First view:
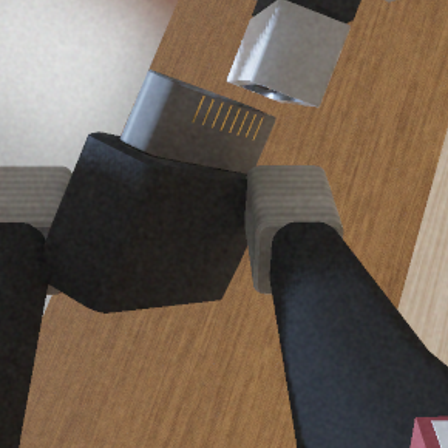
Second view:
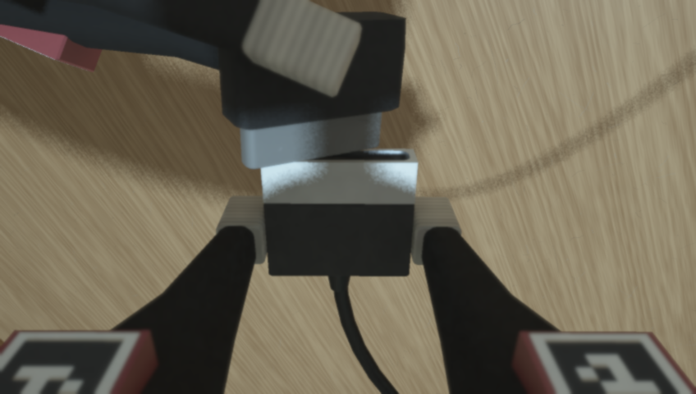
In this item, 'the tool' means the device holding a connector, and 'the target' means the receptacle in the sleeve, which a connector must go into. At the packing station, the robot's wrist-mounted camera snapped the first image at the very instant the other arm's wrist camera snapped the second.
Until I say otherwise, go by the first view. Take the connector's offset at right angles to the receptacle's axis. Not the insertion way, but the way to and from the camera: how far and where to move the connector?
6 mm farther from the camera

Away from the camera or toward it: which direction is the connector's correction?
Away from the camera.

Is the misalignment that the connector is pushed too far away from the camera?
No

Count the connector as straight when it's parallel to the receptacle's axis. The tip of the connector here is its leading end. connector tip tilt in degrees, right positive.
2

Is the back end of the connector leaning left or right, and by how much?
Left, 2°

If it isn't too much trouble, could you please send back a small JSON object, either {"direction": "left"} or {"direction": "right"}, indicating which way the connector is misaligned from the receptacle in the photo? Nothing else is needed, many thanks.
{"direction": "left"}

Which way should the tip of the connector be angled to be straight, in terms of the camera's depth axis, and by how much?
Away from the camera, 2°

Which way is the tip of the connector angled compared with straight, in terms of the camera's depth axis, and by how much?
Toward the camera, 2°

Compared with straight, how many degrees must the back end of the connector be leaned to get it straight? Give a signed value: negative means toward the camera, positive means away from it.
-2°
